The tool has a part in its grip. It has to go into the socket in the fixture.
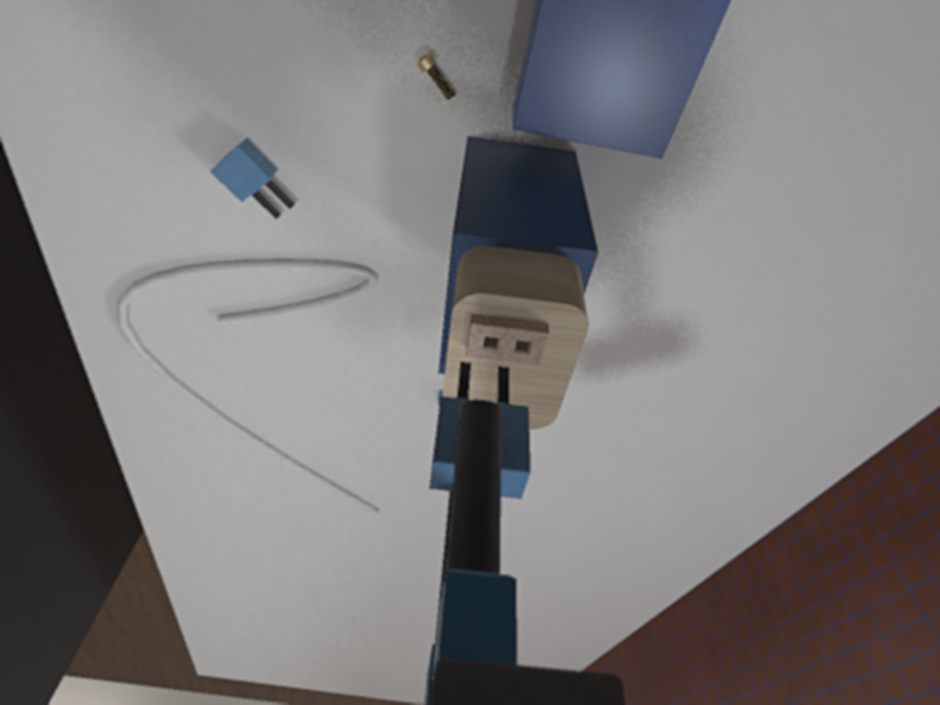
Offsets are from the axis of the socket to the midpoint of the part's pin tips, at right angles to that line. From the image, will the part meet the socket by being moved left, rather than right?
No
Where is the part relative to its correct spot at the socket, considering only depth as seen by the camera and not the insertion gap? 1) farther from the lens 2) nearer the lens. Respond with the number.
2
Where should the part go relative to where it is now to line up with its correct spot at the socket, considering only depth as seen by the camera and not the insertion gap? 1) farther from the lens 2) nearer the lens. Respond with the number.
1
